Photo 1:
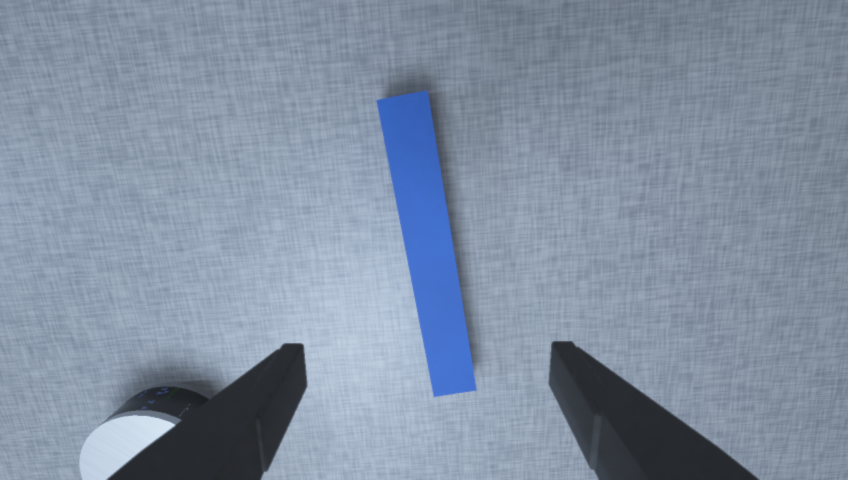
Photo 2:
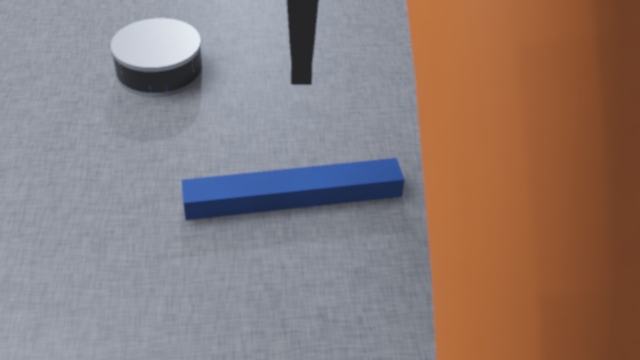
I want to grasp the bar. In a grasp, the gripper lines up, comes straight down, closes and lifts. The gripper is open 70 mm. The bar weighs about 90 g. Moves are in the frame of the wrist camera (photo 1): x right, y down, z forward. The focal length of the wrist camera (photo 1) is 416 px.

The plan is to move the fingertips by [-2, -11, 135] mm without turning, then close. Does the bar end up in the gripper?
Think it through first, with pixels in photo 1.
Open fingertips: [366, 280] and [480, 279]
Their height above the table: 10 mm
Way in: clear.
The fingers overlap it by 10 mm from their tips.
Width at the pads: 28 mm
Once gripped, the pads press on it about 5° from head-on.
Weight: about 90 g
Center of mass: [430, 253], 17 mm horizontally from the middle of where it's gripped
The pads can hold that.
Answer: Yes

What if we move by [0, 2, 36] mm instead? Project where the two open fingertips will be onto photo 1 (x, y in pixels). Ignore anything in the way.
[333, 341] and [520, 339]

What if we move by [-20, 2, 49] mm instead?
[290, 335] and [463, 333]

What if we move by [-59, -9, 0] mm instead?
[101, 332] and [343, 330]

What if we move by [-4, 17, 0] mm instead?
[291, 424] and [534, 422]
